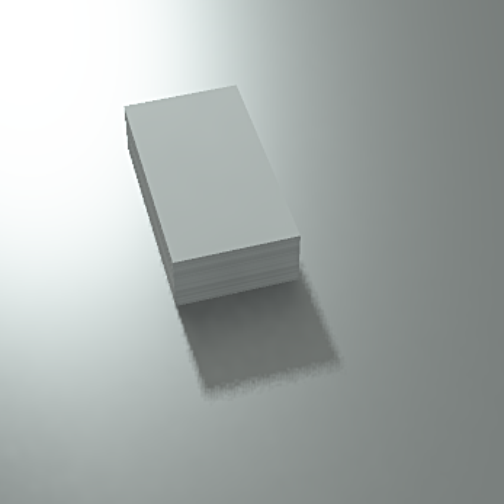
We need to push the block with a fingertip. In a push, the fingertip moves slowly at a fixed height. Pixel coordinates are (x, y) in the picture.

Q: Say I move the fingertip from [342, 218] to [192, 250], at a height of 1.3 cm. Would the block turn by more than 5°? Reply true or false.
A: true
